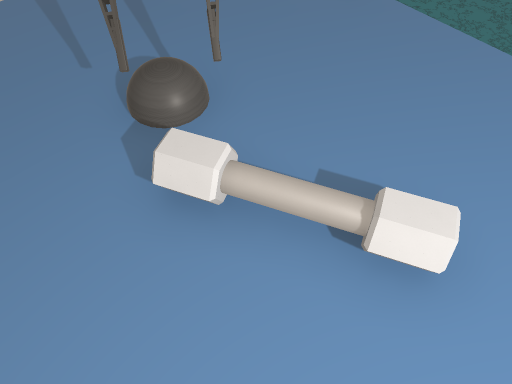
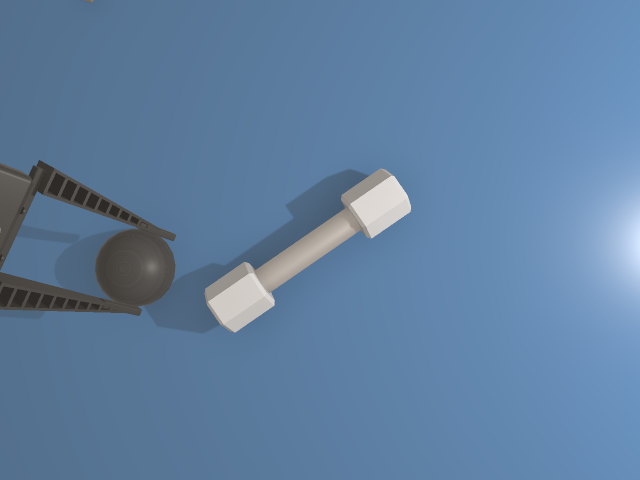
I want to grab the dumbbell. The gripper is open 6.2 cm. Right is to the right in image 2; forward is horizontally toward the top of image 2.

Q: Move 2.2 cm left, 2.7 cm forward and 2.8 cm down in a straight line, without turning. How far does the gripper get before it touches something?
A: About 3.4 cm
